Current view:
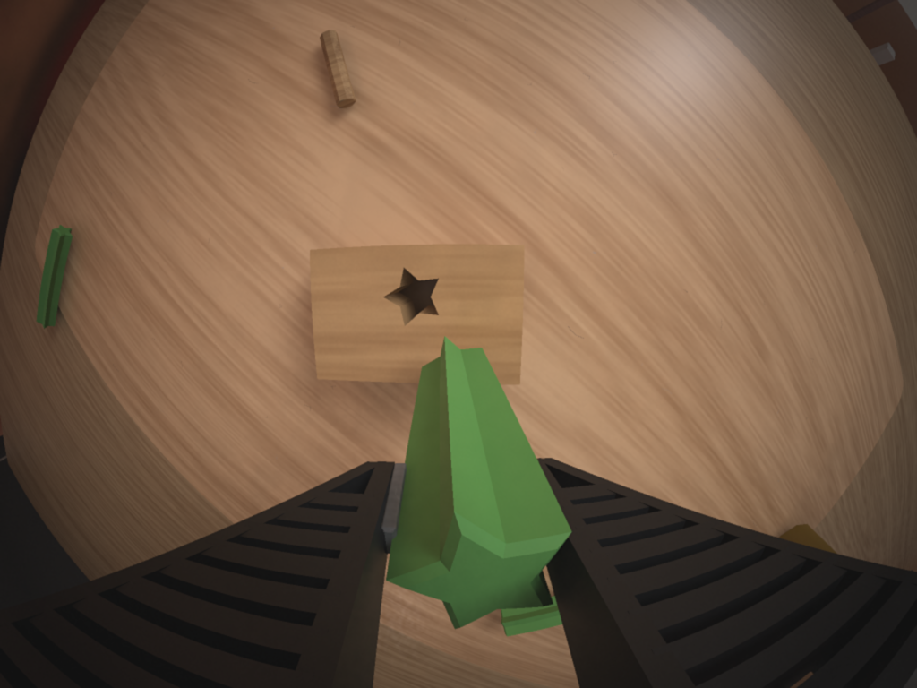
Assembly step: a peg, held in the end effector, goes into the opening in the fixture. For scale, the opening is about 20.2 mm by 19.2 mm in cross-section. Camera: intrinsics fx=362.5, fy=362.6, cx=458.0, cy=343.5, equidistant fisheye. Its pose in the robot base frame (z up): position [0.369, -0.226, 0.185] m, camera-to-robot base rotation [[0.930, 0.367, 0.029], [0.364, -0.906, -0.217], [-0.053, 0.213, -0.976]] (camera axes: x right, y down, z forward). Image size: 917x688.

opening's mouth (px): (413, 296)
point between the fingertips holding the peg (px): (460, 473)
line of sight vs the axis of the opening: 11°
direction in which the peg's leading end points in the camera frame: [-0.05, -0.21, 0.98]
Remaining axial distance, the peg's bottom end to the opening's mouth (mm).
Unclear when looking along the axis: about 1 to 14 mm. A look from the side would help.
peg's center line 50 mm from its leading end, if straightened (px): (437, 439)
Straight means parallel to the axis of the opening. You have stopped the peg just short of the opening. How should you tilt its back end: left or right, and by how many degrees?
Left, 6°
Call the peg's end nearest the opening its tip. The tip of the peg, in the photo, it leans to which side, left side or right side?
left
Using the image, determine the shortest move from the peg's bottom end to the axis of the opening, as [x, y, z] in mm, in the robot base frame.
[-21.0, 13.7, 0.0]
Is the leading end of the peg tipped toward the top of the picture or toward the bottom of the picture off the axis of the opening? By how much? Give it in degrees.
0°
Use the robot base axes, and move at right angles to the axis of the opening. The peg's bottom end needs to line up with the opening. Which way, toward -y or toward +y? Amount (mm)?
+y, 13.7 mm
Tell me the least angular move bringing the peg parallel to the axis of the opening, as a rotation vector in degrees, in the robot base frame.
[2, -5, 0]
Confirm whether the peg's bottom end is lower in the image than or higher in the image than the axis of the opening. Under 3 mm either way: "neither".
lower
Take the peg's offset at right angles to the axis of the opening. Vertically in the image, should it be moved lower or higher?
Higher
